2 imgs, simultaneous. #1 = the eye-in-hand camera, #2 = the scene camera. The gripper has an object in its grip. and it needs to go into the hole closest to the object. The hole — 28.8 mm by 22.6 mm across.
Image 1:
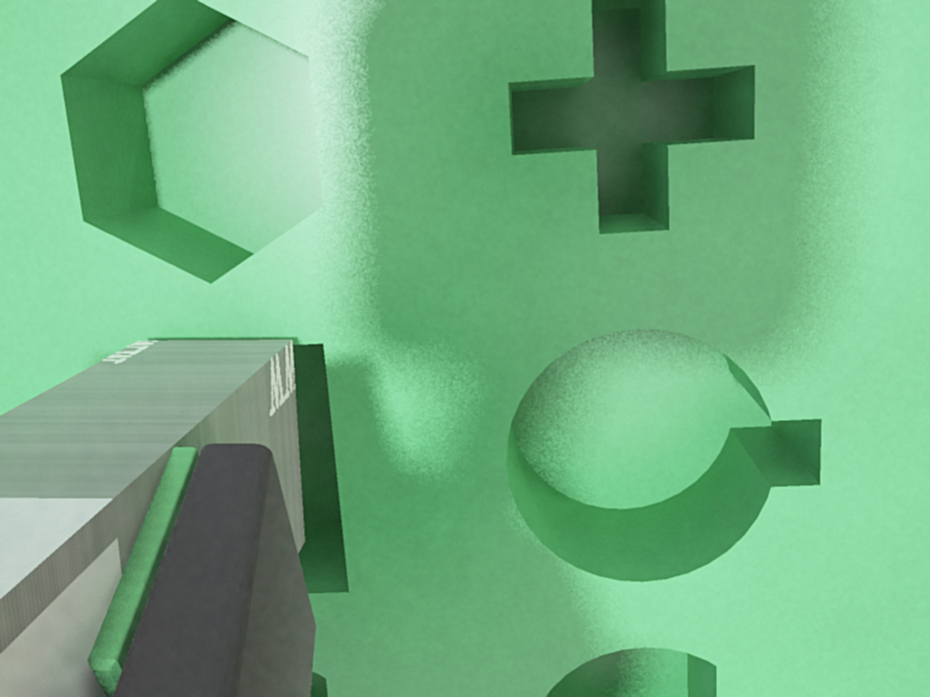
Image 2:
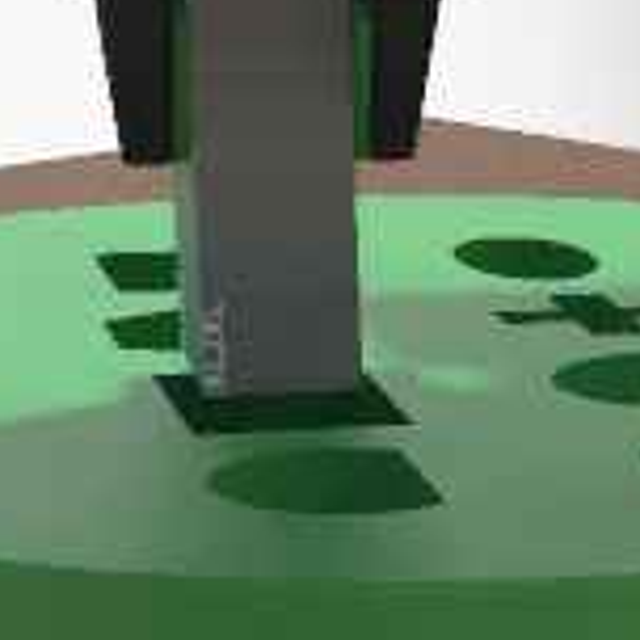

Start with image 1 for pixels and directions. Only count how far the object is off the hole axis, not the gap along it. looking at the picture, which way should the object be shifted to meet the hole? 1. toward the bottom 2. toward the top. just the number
1
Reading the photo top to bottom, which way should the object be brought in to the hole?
Toward the bottom
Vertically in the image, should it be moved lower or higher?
Lower
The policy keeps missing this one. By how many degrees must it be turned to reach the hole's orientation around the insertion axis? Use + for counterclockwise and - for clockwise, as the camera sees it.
3°
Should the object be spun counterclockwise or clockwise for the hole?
Counterclockwise
